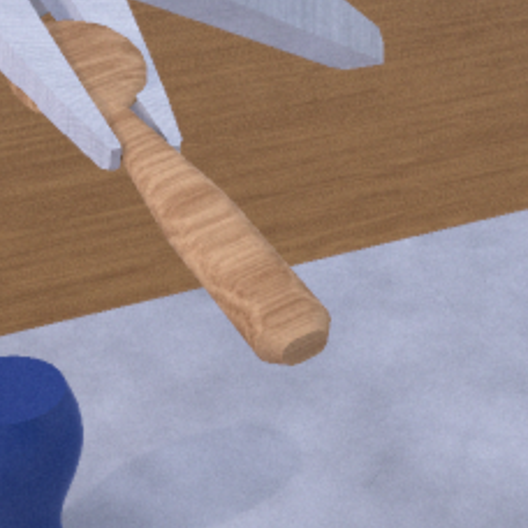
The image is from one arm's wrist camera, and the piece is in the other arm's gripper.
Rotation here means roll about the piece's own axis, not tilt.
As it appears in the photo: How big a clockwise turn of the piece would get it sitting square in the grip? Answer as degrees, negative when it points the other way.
20.0
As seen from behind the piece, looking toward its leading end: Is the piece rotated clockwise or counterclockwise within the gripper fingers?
clockwise
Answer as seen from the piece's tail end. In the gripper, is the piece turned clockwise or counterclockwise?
clockwise
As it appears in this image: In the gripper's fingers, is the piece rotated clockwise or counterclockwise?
counterclockwise
